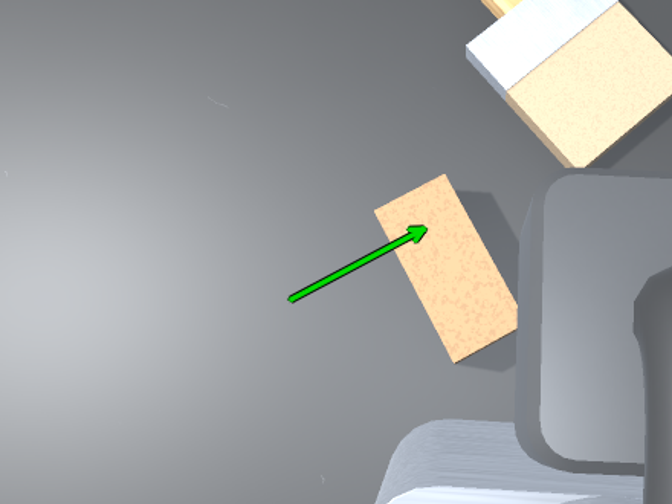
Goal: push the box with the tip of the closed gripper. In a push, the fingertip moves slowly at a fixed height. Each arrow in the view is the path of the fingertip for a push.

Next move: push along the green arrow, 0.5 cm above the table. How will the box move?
It slides, and turns clockwise by about 30° (seen from above).
